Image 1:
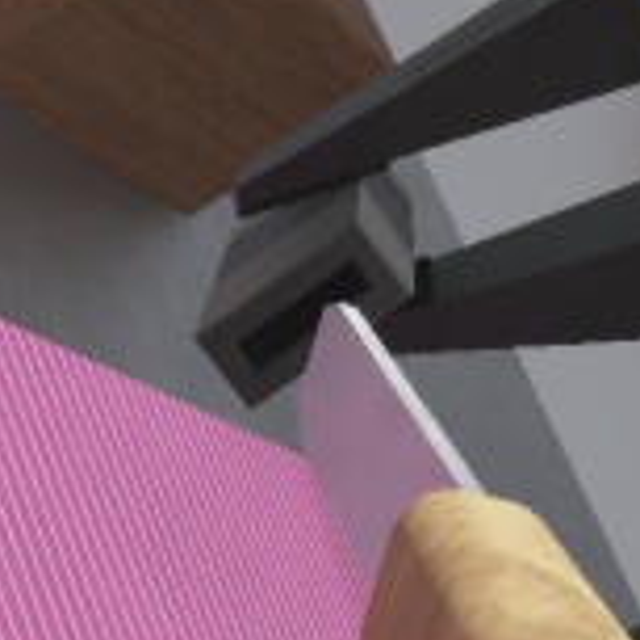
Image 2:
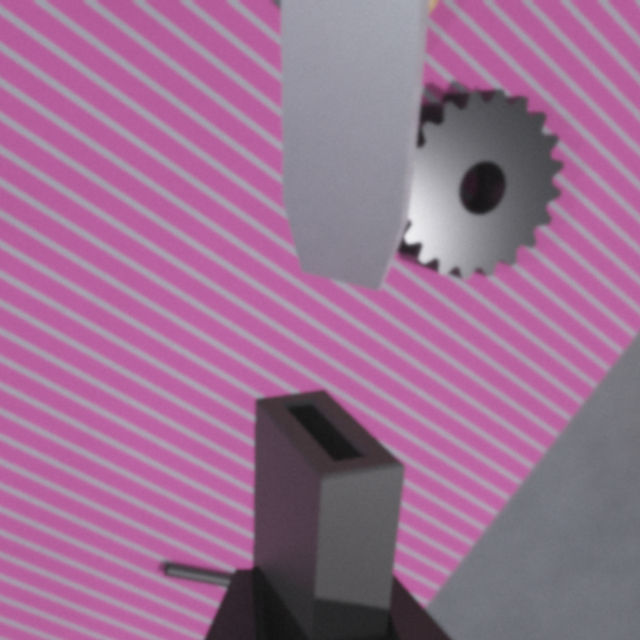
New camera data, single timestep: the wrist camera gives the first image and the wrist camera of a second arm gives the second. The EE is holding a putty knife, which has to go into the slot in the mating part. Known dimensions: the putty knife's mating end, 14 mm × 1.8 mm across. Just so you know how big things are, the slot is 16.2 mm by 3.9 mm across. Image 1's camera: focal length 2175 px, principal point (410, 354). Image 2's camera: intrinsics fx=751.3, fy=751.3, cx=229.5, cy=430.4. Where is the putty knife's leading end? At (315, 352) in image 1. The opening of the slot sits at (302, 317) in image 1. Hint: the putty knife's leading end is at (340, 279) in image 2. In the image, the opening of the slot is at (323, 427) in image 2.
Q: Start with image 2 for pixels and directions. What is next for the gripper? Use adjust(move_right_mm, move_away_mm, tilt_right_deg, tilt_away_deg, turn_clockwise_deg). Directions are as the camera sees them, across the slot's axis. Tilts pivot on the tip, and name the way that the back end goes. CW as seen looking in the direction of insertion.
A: adjust(-0.9, 2.5, 1, 11, 37)
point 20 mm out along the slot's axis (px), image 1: (293, 366)
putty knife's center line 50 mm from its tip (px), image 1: (404, 508)
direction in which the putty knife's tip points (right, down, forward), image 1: [-0.18, -0.25, 0.95]
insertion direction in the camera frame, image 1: [0.00, -0.27, 0.96]
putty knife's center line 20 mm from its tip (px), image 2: (348, 88)
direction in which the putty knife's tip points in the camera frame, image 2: [0.05, 0.80, 0.60]
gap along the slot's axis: 19.8 mm
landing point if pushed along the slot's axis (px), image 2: (330, 436)
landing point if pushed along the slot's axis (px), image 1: (323, 305)
